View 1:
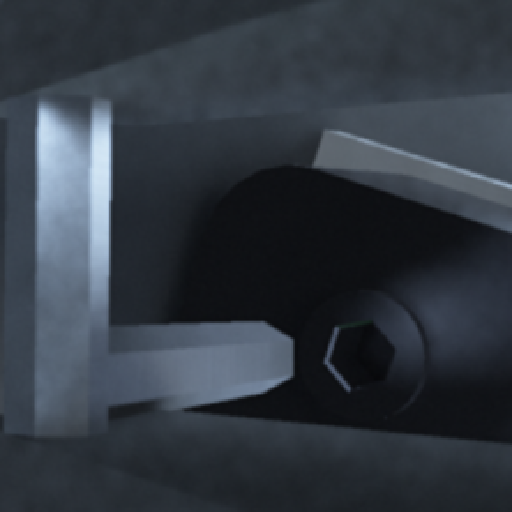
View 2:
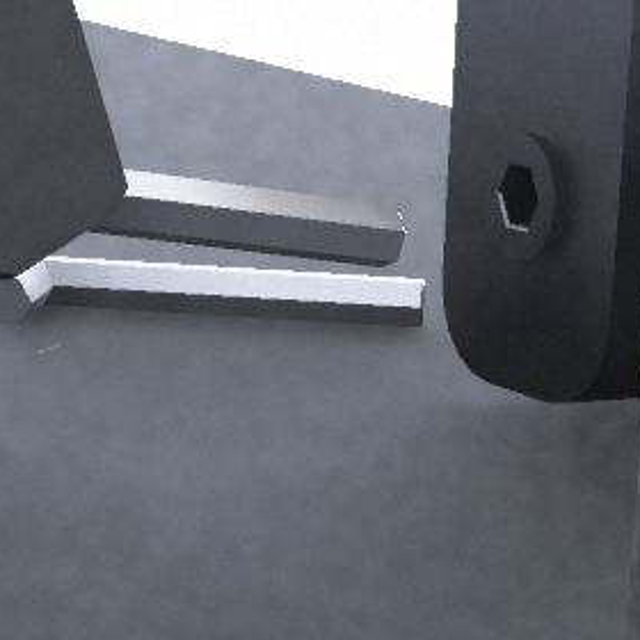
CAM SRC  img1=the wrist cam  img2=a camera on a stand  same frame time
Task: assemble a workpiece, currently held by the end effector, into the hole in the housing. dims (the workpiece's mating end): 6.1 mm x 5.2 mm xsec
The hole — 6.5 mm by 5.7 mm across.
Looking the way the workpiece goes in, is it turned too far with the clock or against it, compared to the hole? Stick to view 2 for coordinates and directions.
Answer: Against it
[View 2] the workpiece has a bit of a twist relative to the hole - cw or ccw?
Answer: ccw
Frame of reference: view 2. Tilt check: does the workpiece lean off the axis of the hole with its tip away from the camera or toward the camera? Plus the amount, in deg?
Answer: Toward, 5 deg
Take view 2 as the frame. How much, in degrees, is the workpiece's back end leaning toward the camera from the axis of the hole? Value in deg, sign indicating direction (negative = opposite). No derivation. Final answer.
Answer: -5
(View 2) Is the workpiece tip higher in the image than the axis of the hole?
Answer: No
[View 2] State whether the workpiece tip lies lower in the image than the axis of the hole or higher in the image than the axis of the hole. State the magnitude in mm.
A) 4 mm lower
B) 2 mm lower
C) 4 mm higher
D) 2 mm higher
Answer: A
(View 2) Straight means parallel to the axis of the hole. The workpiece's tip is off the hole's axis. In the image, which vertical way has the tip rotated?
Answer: Down
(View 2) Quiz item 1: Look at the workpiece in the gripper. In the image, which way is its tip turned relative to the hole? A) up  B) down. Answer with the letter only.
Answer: B
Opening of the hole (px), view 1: [360, 355]
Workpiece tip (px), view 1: [263, 357]
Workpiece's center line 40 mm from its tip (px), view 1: [95, 375]
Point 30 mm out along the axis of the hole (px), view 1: [222, 386]
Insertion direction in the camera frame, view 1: [0.50, -0.04, 0.86]
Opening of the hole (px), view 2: [518, 197]
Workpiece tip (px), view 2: [392, 237]
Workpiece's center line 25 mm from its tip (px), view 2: [143, 205]
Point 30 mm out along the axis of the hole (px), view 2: [244, 202]
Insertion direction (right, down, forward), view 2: [0.83, -0.12, 0.55]
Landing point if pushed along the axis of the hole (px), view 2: [517, 234]
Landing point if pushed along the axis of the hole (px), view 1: [324, 345]
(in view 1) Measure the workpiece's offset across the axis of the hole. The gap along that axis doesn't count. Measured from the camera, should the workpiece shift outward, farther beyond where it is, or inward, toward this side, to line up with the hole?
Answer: Inward
